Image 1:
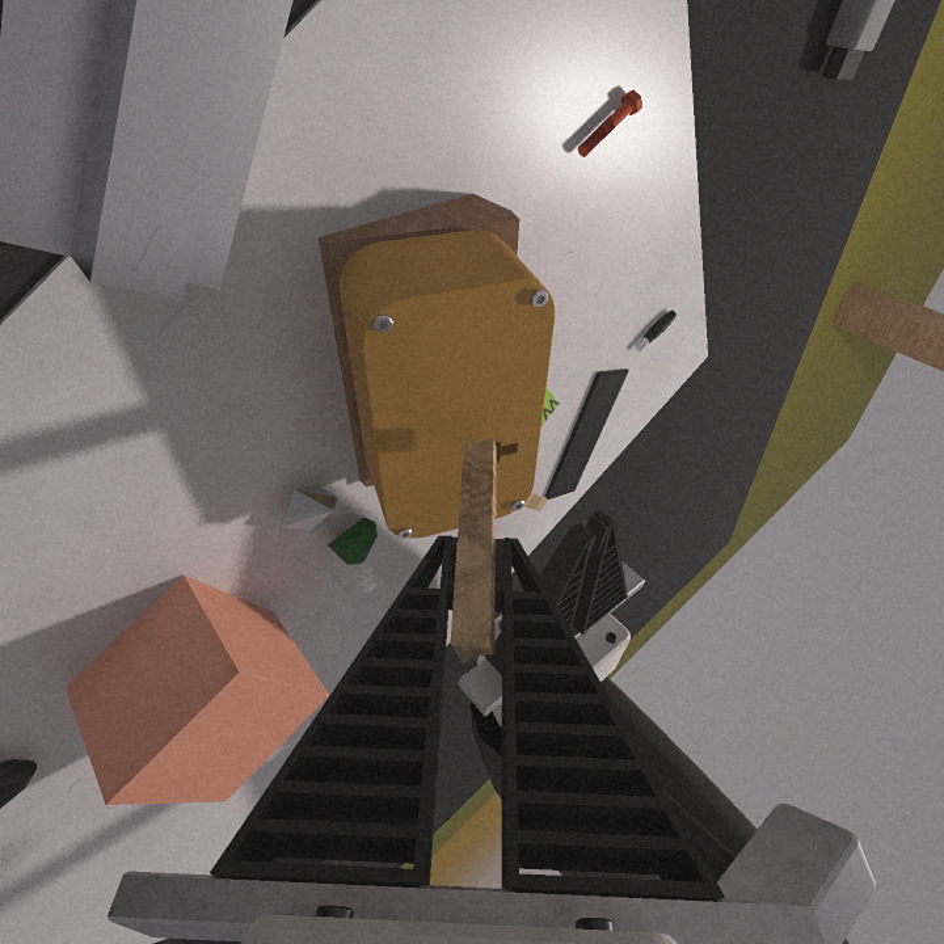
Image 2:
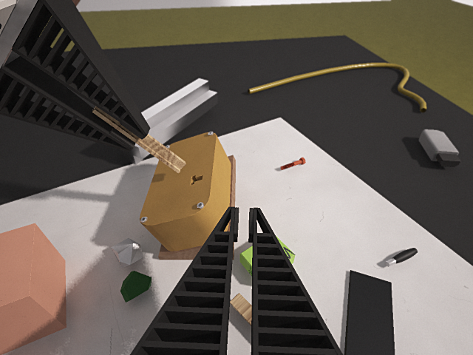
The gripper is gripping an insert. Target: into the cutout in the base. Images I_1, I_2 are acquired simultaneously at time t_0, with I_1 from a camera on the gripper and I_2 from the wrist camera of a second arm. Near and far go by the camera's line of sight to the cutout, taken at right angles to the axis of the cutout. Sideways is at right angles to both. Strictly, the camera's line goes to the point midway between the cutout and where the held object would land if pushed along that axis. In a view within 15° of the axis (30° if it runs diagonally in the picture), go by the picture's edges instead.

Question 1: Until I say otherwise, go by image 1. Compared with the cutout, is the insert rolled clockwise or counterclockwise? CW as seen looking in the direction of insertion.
Counterclockwise
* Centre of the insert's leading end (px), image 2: [182, 167]
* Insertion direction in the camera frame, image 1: [-0.33, -0.67, 0.67]
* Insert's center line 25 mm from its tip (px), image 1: [479, 512]
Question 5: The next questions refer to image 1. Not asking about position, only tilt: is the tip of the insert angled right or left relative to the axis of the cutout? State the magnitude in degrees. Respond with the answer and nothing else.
20 deg right
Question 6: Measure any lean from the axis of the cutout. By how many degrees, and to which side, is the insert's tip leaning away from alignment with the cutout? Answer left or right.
20 degrees, right
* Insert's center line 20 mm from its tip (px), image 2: [158, 149]
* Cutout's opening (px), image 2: [196, 179]
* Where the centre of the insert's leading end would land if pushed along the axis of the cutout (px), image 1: [475, 432]
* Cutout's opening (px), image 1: [504, 450]
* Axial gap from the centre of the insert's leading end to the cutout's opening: 5.5 mm
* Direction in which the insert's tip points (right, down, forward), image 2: [0.66, 0.55, 0.52]
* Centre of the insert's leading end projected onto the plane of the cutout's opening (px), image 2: [185, 172]
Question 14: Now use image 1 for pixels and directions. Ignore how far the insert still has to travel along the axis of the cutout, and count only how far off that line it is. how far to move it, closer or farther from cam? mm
farther, 12.8 mm
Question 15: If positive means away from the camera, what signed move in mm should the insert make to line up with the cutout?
+12.8 mm
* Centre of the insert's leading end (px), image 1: [481, 444]
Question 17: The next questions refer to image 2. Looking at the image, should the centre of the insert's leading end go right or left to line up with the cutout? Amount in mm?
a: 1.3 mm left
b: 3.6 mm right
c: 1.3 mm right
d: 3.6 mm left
b
